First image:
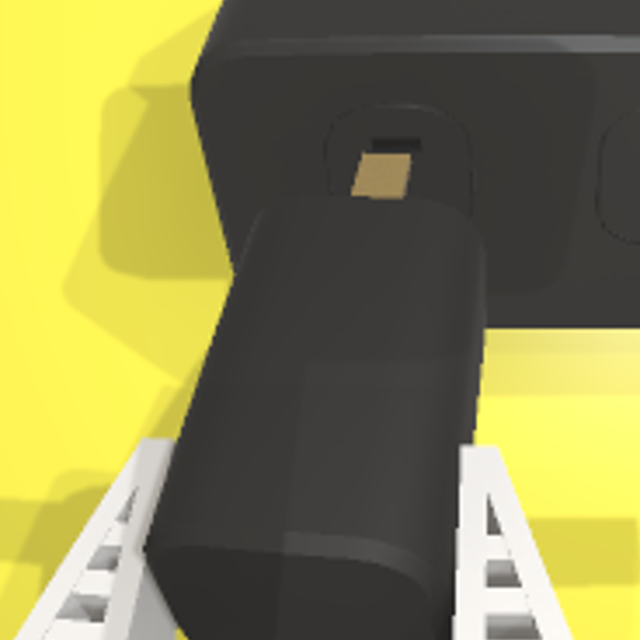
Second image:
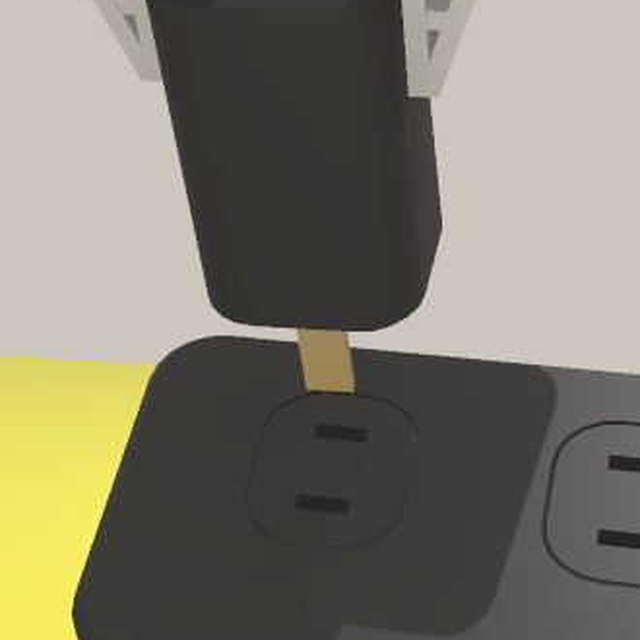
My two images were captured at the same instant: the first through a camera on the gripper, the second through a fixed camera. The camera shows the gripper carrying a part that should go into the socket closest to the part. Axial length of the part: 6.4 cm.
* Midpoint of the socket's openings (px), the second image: (331, 468)
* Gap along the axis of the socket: 13.5 mm
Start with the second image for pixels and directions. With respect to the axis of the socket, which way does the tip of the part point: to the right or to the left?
Right
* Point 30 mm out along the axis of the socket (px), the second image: (313, 317)
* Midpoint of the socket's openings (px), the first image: (399, 178)
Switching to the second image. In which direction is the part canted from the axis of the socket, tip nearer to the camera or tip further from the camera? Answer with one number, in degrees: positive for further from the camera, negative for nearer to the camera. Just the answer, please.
-4
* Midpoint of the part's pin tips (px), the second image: (340, 355)
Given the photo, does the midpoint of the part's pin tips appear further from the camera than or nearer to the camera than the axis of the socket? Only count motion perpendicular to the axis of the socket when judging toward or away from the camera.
Further
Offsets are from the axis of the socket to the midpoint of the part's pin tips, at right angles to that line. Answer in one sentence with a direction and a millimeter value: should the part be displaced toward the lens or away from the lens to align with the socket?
It should be displaced 8.2 mm toward the lens.
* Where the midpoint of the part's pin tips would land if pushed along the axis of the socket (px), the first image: (399, 132)
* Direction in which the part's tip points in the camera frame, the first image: [0.05, -0.66, 0.75]
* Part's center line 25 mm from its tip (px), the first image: (360, 327)
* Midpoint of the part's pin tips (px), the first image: (391, 194)
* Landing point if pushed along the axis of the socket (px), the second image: (347, 420)
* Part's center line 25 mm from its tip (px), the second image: (318, 213)
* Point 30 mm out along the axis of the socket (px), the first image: (381, 331)
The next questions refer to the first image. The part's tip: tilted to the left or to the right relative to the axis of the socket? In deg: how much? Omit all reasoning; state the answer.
4° right
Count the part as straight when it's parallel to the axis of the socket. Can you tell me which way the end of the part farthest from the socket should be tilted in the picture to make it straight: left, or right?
Right
